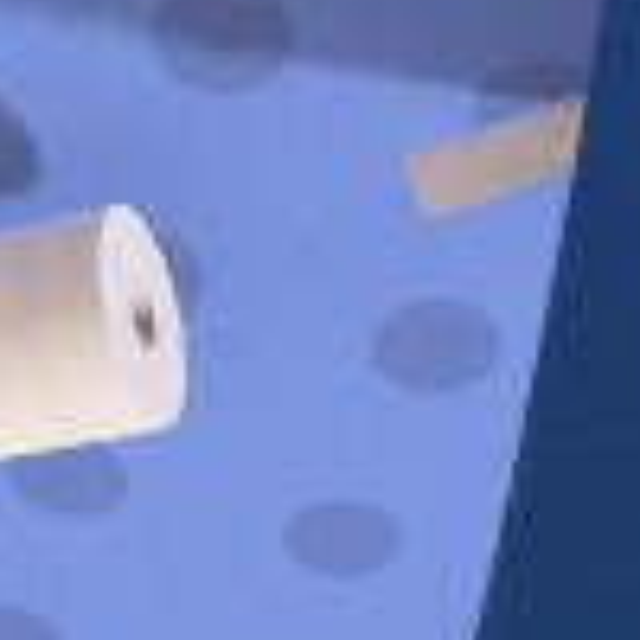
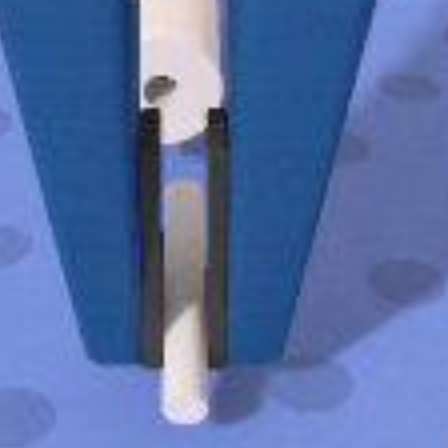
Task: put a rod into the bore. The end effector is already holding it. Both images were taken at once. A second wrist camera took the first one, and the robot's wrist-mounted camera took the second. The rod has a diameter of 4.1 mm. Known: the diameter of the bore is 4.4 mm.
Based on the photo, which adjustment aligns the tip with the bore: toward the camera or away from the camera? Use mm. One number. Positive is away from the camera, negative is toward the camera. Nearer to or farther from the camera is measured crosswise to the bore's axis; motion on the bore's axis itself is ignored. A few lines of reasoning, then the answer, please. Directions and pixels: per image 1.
Image 1: tip at [415, 187], bore at [143, 315]
Image 2: tip at [183, 193], bore at [161, 92]
Let g be the gap along the axis, d the offset away from image 1's camera, and s the offset downward in image 1
s ≈ -3.8 mm
In image 1 it looks 17.3 mm out along the axis: 0.95 g + 0.31 d = 17.3
In image 2 it looks 2.7 mm across the axis (right is positive): -0.59 d - 0.81 s = 2.7
Solving: g = 18.0 mm, d = 0.6 mm
Answer: -0.6
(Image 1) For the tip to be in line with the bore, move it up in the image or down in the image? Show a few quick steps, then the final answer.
Tip at [415, 187], bore at [143, 315]
Gap along the axis ≈ 18.0 mm
Pushed straight in, it lands at [133, 254]
Its miss has a component of 61.3 px up in the image
Scale that way ≈ 16.07 px/mm
Offset = 61.3 / 16.07 = 3.8 mm
Answer: Down
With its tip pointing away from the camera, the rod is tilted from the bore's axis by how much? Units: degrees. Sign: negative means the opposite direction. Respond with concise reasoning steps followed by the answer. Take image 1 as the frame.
If it were straight, the rod would be seen about 80° from end-on
It's seen about 86° from end-on
Its tail end leans 86 - 80 = 6° away from the camera, so its tip points toward the camera
Answer: -6
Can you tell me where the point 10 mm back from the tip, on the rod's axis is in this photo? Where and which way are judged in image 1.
[575, 131]
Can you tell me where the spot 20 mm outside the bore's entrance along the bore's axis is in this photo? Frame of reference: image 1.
[461, 241]
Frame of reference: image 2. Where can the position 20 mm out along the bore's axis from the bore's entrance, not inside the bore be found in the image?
[158, 180]
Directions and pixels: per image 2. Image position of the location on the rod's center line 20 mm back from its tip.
[184, 326]
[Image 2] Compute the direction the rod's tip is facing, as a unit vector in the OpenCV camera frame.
[0.00, -0.75, 0.66]
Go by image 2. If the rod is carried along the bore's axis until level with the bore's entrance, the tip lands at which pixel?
[183, 113]
